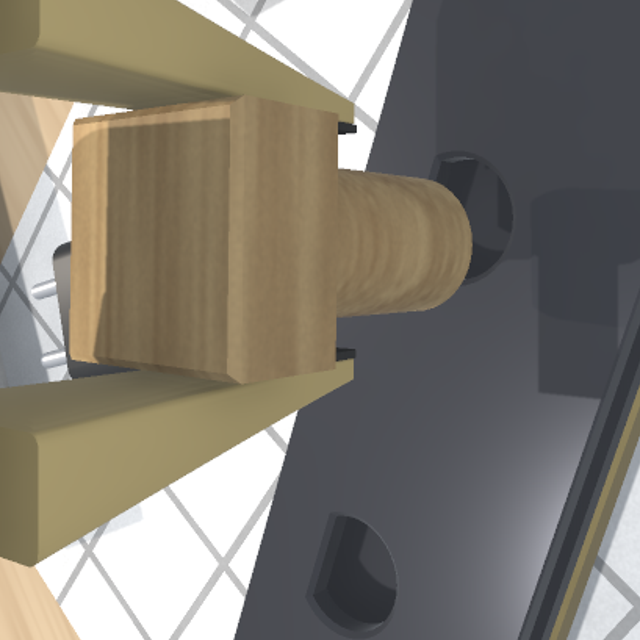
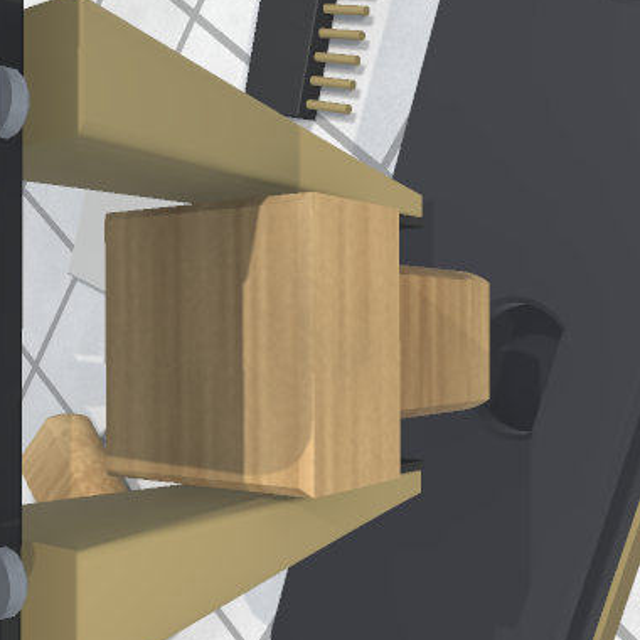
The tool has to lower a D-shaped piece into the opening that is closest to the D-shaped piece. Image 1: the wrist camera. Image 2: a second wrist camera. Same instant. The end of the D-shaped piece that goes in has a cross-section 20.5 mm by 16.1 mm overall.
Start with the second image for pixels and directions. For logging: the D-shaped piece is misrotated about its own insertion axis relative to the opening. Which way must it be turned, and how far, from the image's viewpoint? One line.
clockwise 18.9 degrees
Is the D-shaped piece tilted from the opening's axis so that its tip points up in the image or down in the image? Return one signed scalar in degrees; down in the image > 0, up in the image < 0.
-0.8
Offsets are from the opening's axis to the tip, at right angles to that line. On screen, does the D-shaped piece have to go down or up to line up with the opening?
Down
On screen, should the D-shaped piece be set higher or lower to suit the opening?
lower
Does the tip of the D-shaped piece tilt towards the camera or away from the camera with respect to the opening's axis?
away
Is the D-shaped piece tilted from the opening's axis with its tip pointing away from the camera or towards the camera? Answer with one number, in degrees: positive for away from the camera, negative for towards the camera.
3.2
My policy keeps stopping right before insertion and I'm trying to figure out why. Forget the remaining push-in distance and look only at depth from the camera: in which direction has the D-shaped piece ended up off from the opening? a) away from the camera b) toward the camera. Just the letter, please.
a
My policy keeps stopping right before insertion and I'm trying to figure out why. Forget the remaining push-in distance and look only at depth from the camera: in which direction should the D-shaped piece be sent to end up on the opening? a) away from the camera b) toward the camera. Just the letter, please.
b
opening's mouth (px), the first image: (453, 218)
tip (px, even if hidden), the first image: (419, 244)
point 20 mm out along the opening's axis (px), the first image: (389, 215)
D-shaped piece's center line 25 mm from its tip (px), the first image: (313, 242)
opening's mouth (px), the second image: (512, 368)
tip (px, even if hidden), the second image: (457, 340)
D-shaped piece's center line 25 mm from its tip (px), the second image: (358, 342)
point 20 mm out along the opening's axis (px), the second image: (441, 371)
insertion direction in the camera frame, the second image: [0.57, 0.00, 0.82]
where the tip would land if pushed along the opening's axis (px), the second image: (504, 341)
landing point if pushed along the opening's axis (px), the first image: (461, 244)
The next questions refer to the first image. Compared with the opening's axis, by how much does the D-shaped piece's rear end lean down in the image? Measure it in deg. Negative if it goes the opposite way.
-0.6
